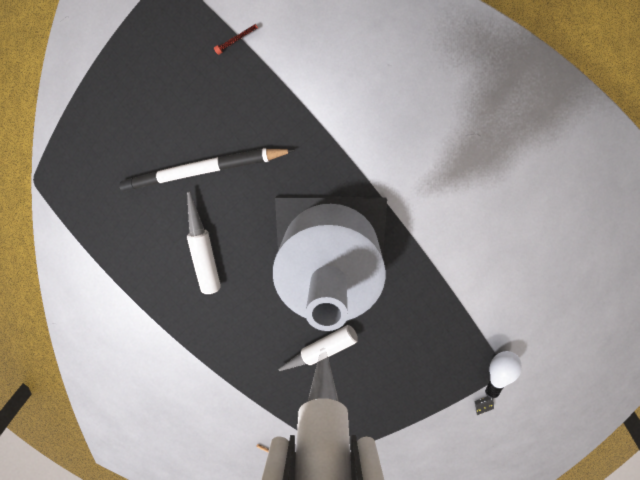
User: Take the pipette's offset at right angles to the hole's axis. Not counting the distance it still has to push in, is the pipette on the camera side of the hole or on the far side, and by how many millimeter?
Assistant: On the camera side, 6.4 mm.

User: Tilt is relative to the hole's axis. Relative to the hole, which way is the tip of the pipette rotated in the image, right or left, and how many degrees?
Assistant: Left, 3 degrees

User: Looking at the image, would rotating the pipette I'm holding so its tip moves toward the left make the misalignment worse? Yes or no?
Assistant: Yes

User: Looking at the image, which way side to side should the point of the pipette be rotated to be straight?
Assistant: Right
